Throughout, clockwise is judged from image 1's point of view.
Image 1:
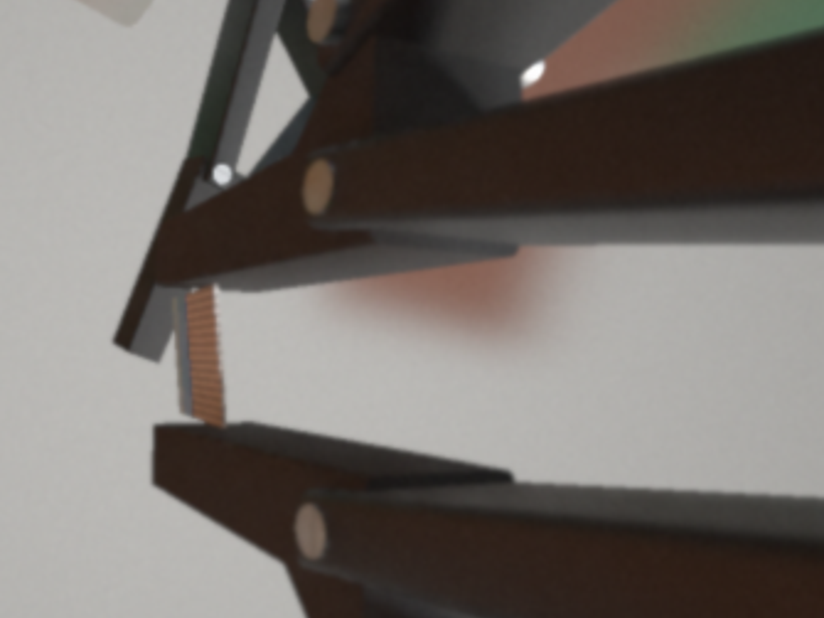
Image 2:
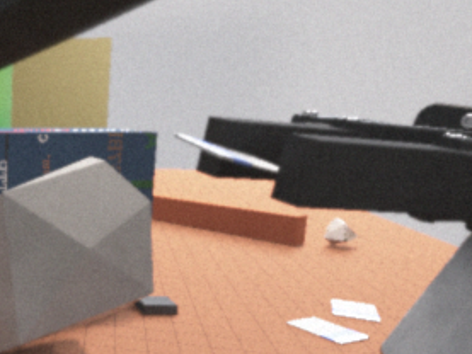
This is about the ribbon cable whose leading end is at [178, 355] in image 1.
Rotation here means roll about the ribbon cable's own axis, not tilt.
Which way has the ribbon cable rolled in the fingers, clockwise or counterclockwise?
Counterclockwise
